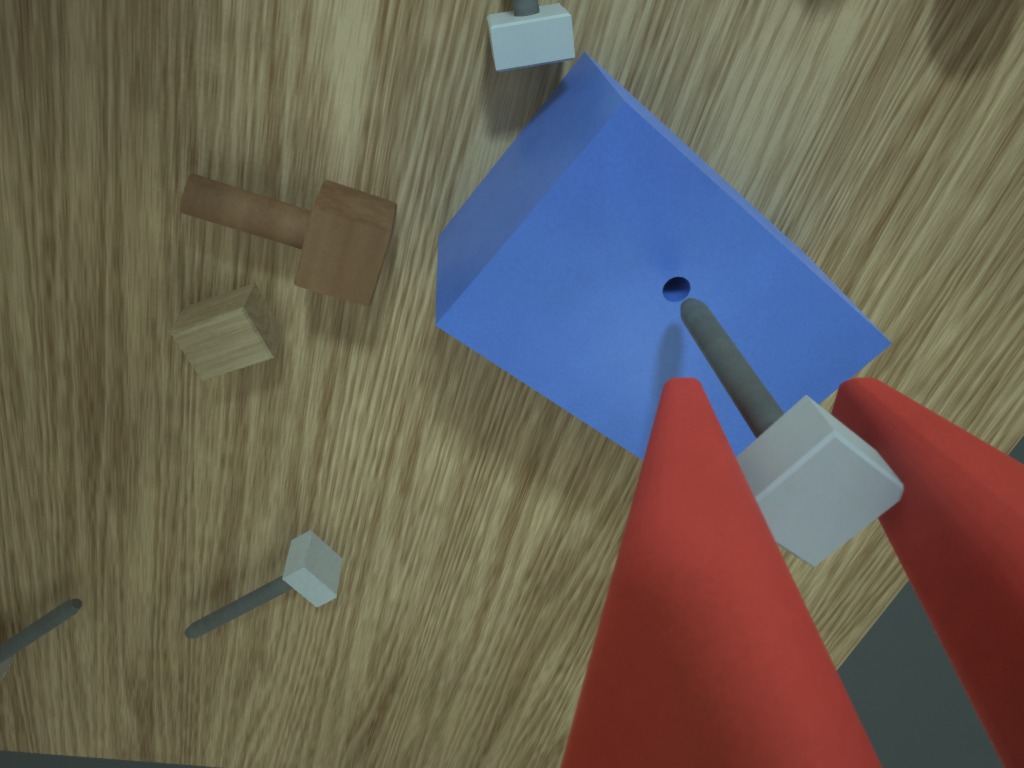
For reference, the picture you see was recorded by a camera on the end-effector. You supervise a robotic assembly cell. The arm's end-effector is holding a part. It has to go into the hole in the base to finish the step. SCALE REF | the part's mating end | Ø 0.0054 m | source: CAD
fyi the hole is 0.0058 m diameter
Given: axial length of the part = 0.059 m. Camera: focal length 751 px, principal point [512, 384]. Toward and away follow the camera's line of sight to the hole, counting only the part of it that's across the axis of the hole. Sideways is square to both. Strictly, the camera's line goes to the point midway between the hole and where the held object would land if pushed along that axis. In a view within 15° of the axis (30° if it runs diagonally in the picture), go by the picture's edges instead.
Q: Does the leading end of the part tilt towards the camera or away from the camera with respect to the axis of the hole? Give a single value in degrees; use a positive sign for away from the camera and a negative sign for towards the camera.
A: 0.8
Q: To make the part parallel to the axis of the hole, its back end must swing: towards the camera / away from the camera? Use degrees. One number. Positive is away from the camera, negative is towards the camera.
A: 0.8
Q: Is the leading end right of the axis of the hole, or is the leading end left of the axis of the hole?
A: Right
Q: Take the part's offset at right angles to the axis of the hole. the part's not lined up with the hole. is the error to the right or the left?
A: to the right
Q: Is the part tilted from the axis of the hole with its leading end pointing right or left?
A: Left
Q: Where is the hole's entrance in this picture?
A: [676, 289]
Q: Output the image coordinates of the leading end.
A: [689, 306]
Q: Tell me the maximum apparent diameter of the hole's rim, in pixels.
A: 29
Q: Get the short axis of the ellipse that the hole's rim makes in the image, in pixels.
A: 24
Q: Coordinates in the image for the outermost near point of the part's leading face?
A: [685, 299]
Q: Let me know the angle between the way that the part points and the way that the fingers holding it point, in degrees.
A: 5.6
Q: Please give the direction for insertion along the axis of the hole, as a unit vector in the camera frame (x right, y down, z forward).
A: [-0.07, -0.55, 0.83]
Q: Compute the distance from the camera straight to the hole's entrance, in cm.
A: 15.8 cm
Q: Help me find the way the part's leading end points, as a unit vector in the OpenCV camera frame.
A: [-0.09, -0.52, 0.85]
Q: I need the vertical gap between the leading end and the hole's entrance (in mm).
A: 7.7
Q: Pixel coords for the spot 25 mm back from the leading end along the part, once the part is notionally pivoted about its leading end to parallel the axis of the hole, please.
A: [729, 375]
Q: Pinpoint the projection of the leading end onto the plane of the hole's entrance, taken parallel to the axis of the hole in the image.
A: [679, 288]
